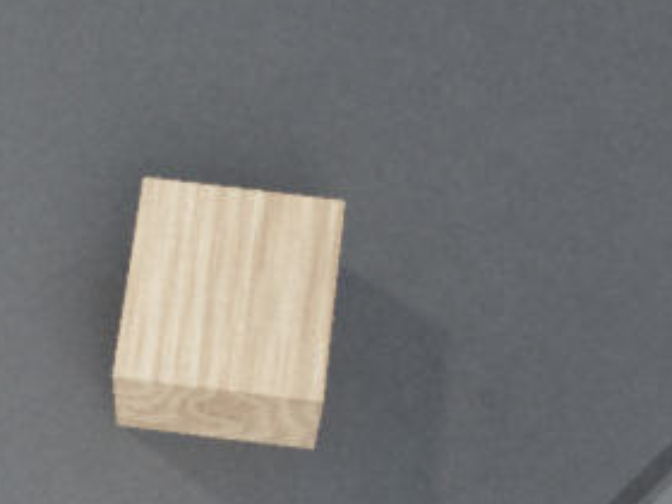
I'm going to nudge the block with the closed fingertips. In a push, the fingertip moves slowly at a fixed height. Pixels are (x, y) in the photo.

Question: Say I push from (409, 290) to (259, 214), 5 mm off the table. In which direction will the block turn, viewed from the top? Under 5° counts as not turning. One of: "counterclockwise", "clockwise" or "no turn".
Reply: counterclockwise
